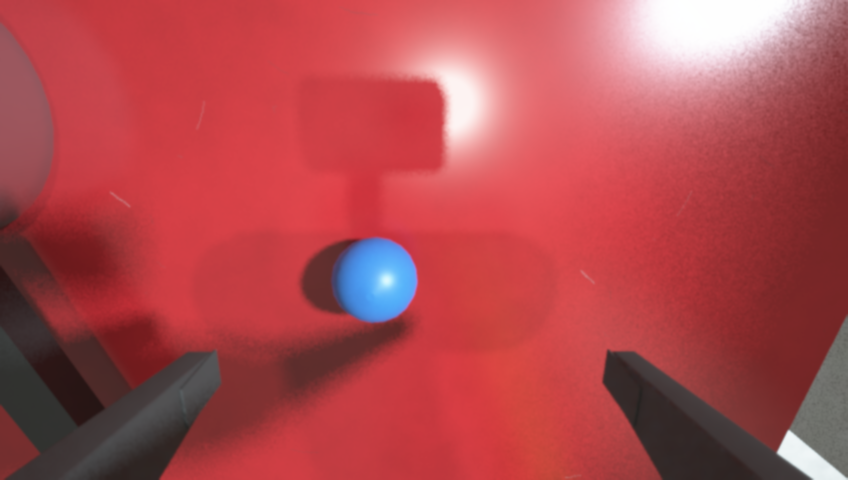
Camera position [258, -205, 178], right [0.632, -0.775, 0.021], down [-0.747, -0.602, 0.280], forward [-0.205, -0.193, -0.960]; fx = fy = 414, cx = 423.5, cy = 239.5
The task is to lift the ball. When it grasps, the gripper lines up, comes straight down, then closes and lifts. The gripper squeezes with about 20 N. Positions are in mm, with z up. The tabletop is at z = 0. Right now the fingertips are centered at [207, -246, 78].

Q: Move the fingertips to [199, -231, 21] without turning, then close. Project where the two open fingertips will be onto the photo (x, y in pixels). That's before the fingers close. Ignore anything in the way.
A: [240, 279] and [502, 280]

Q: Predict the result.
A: It's held firmly, and lifts cleanly.
